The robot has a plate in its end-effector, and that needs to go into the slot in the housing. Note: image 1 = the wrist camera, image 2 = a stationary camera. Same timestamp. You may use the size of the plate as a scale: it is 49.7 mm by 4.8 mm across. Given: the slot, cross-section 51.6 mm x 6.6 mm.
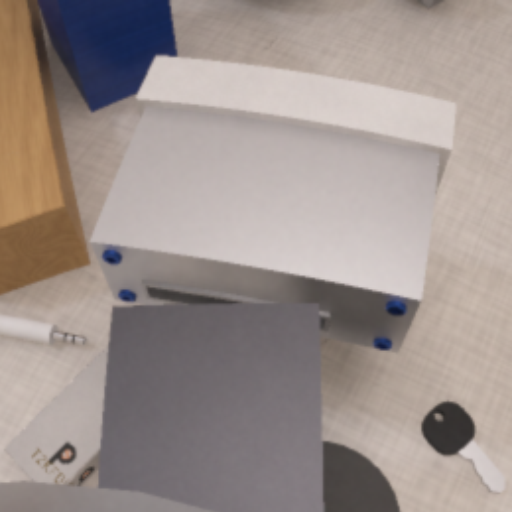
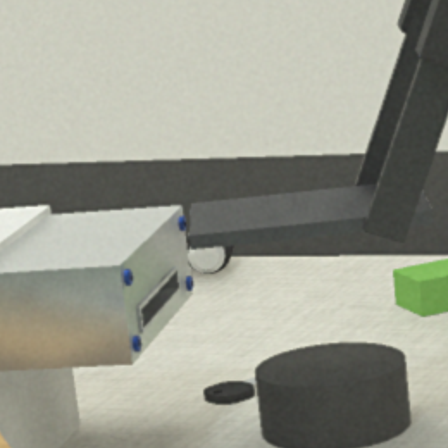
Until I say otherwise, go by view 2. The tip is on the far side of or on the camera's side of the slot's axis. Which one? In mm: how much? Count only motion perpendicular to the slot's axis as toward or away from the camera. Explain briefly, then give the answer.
View 2: tip at (190, 225), slot at (161, 298)
View 1: tip at (215, 307), slot at (234, 306)
Let g be the gap along the axis, d the offset away from view 2's camera, and s the offset downward in view 2
s ≈ -23.7 mm
In view 2 it looks 11.4 mm out along the axis: 0.97 g + 0.26 d = 11.4
In view 1 it looks -4.5 mm across the axis (right is positive): 1.0 d - 0.07 s = -4.5
Solving: g = 13.4 mm, d = -6.2 mm
Answer: 6.2 mm to the camera's side
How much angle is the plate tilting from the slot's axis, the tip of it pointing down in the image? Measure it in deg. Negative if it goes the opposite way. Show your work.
Tip at (190, 225)
50 mm back along its center line: (339, 210)
If it were straight, that would be at (338, 215)
The difference has a component of 6.0 px up in the image
At about 3.03 px/mm, that's 6.0 / 3.03 = 2.0 mm
Its back end leans asin(2.0 / 50) = 2° that way, so its tip points down in the image
Answer: 2
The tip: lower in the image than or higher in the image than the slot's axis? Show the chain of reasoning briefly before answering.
Tip at (190, 225), slot at (161, 298)
Gap along the axis ≈ 13.5 mm
Pushed straight in, it lands at (151, 228)
Its miss has a component of 70.1 px up in the image
Scale that way ≈ 2.95 px/mm
Offset = 70.1 / 2.95 = 23.8 mm
Answer: Higher
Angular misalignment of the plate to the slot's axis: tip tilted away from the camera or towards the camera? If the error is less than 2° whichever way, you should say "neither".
Towards
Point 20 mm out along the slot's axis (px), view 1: (217, 370)
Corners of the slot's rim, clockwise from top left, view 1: (145, 286), (325, 318), (323, 329), (149, 297)
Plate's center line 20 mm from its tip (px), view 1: (212, 385)
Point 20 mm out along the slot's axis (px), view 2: (217, 294)
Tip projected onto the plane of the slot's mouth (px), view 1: (228, 261)
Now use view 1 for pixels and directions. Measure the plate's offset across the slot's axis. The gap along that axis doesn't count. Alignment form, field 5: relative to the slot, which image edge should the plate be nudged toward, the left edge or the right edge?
Right edge
